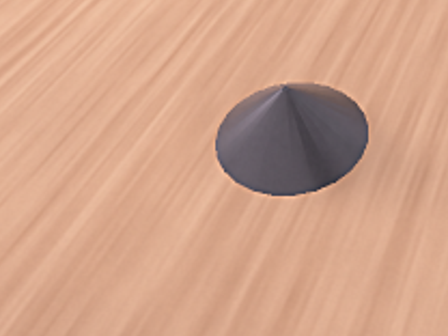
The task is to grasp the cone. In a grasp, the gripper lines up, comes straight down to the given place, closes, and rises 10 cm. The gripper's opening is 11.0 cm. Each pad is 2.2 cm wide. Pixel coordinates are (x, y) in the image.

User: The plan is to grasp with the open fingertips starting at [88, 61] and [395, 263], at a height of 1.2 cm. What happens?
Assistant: The fingers miss it, and close on air.
